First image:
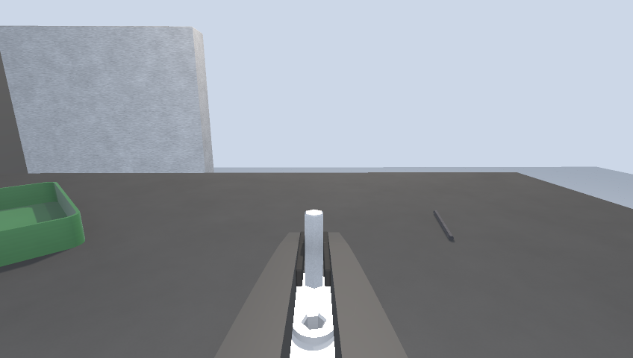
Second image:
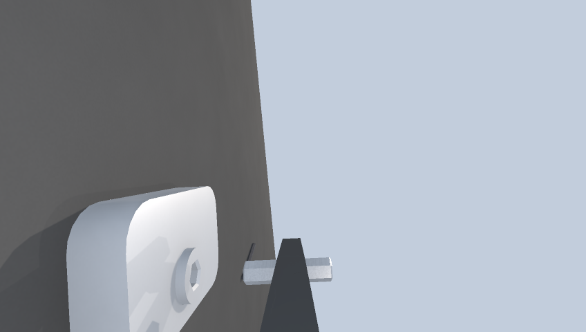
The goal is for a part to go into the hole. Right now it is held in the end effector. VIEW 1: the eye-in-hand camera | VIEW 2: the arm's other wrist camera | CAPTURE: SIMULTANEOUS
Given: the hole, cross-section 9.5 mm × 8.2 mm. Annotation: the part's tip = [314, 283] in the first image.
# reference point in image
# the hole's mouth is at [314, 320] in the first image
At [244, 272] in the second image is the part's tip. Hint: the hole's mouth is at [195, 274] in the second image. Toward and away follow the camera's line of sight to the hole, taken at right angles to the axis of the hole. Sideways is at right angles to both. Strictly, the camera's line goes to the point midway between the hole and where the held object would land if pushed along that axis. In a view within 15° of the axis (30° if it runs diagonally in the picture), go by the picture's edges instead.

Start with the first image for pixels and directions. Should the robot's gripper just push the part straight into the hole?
Not yet. Roll the part 21 deg clockwise, as seen from its back end. Then guide it straight in.
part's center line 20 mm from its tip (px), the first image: [314, 240]
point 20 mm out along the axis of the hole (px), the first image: [314, 280]
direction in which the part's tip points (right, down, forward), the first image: [0.00, 0.97, 0.23]
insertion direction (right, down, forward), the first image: [0.00, 0.97, 0.23]
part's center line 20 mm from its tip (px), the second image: [298, 270]
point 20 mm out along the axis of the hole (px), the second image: [248, 272]
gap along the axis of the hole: 18.6 mm
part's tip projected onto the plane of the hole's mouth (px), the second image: [195, 275]
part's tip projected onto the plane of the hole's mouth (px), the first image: [314, 321]
